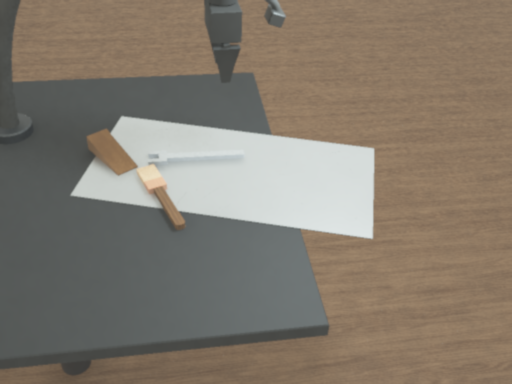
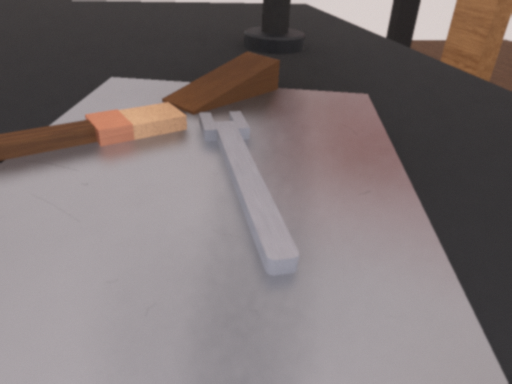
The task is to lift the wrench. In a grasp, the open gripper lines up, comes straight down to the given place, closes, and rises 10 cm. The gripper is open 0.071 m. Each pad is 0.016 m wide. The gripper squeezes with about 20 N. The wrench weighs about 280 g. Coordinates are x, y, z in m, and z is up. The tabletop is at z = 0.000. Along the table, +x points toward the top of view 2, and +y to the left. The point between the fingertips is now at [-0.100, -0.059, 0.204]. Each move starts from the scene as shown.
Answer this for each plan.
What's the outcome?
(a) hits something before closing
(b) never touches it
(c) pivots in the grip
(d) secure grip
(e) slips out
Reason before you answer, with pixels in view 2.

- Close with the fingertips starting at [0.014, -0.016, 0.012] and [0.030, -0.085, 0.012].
Open fingertips: [183, 124] and [270, 120]
Their height above the table: 0.012 m
Way in: clear.
Between the pads: nothing. They close 0.002 m short of it.
Answer: b

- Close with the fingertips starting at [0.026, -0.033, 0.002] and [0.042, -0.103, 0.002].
Open fingertips: [207, 130] and [290, 126]
Their height above the table: 0.002 m
Way in: a finger hits the wrench at [208, 125].
Answer: a

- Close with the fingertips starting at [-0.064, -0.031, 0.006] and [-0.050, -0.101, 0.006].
Open fingertips: [190, 180] and [297, 174]
Their height above the table: 0.006 m
Way in: clear.
The fingers overlap it by 0.004 m from their tips.
Width at the pads: 0.016 m
Once gripped, the pads press on it head-on.
Weight: about 280 g
Center of mass: [240, 164], 0.020 m horizontally from the middle of where it's gripped
The pads can hold that.
Answer: d

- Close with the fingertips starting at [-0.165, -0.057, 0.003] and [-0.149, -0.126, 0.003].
Open fingertips: [218, 304] and [367, 284]
Their height above the table: 0.003 m
Way in: clear.
Between the pads: nothing. They close 0.008 m to the side of it.
Answer: b

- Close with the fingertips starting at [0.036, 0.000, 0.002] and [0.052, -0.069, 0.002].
Open fingertips: [168, 123] and [251, 120]
Their height above the table: 0.002 m
Way in: a finger hits the paintbrush at [168, 116].
Answer: a
